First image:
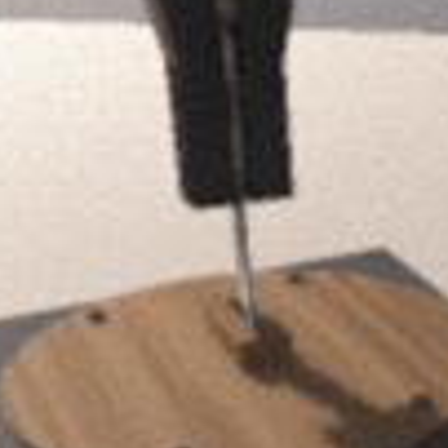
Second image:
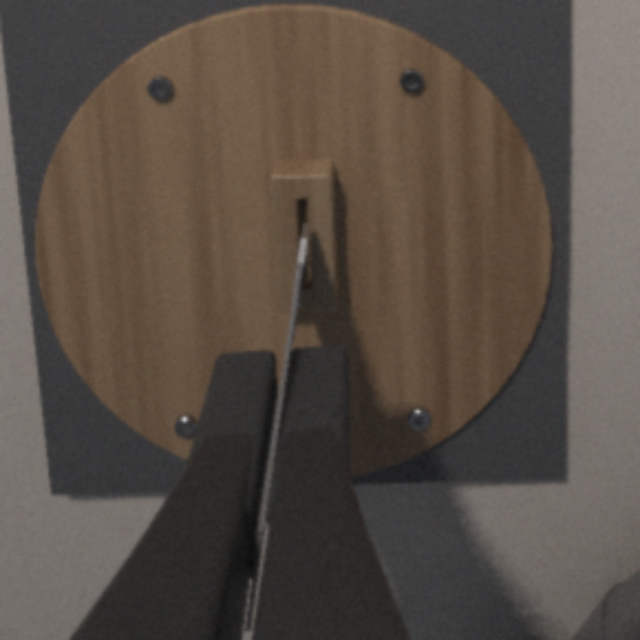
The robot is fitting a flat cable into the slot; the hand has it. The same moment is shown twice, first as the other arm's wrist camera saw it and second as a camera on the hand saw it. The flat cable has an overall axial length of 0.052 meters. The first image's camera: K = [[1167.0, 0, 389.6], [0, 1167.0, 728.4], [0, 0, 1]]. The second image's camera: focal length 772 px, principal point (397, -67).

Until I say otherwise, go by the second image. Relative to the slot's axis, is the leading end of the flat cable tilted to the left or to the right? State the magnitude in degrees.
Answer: left, 2 degrees
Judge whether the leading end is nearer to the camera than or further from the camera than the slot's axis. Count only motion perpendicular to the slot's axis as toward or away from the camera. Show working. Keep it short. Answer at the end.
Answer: The second image: leading end at (301, 261), slot at (303, 245)
The first image: leading end at (246, 311), slot at (245, 314)
Let g be the gap along the axis, d the offset away from the second image's camera, and s the offset to the right in the second image
s ≈ 0.1 mm
In the second image it looks 2.8 mm out along the axis: 0.52 g + 0.85 d = 2.8
In the first image it looks 0.5 mm out along the axis: 0.93 g - 0.37 d + 0.02 s = 0.5
Solving: g = 1.5 mm, d = 2.4 mm
Answer: further
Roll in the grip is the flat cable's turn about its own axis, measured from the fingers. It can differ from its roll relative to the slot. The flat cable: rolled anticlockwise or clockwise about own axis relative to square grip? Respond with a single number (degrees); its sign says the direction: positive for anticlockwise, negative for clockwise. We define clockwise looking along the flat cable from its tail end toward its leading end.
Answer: -10
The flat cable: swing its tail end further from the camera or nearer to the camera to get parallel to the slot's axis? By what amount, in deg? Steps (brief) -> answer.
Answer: If it were straight, the flat cable would be seen about 32° from end-on
It's seen about 41° from end-on
Its tail end leans 41 - 32 = 9° further from the camera, so its leading end points nearer to the camera
Answer: nearer, 9 degrees
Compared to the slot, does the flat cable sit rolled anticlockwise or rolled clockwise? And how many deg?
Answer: clockwise, 9 degrees
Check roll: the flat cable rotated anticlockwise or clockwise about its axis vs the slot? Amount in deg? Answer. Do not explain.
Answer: clockwise, 9 degrees
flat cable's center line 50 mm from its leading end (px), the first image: (225, 39)
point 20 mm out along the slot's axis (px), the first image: (233, 211)
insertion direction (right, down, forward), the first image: [0.03, 0.75, 0.66]
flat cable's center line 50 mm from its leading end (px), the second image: (257, 560)
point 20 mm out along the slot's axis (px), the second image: (290, 316)
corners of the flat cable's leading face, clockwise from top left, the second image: (303, 222), (309, 223), (299, 299), (293, 298)
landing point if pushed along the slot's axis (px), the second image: (302, 257)
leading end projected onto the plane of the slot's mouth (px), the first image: (247, 318)
